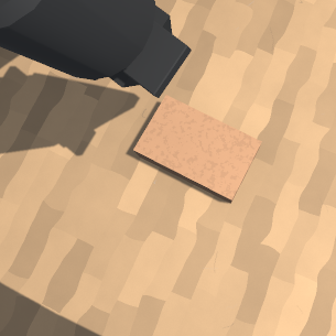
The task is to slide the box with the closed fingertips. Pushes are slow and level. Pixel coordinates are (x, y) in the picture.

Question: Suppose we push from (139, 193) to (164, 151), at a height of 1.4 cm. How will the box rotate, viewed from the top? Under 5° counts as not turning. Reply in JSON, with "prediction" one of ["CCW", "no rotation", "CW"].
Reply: {"prediction": "CW"}
